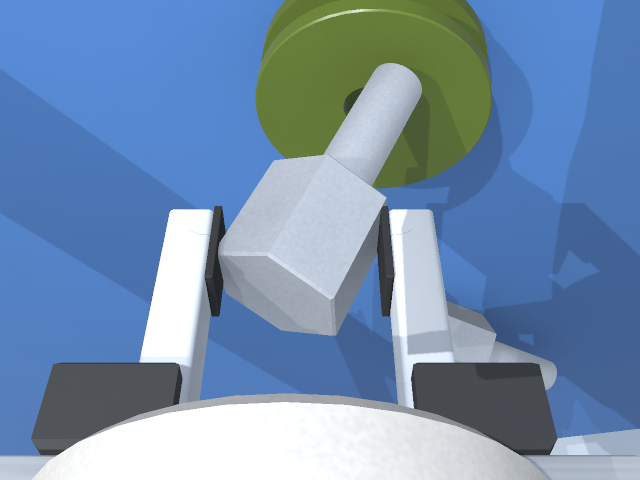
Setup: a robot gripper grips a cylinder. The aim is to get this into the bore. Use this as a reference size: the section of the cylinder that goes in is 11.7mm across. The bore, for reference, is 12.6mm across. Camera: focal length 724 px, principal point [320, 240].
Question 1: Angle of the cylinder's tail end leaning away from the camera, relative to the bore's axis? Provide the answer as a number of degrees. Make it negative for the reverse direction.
2
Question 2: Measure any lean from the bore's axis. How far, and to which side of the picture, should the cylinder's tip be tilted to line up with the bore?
21° to the left
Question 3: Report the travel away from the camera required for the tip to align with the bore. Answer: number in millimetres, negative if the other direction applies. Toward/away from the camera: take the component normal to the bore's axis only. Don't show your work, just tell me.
10
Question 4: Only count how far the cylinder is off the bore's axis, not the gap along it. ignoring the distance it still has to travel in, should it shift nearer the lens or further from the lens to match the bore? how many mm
further from the lens, 10 mm
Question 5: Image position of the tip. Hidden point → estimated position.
[397, 84]
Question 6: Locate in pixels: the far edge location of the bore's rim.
[370, 127]
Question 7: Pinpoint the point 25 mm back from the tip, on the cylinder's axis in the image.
[351, 163]
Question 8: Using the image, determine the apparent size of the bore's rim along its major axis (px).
53
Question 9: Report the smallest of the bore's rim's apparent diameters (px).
40
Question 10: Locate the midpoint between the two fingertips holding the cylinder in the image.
[301, 226]
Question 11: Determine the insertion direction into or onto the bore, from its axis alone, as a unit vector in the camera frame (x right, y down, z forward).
[0.07, -0.79, 0.61]
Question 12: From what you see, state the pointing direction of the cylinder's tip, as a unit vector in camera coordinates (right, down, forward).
[0.42, -0.75, 0.51]
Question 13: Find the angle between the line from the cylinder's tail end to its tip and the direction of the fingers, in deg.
27
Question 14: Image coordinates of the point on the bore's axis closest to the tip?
[369, 119]
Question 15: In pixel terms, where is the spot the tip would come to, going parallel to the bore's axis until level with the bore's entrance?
[397, 73]
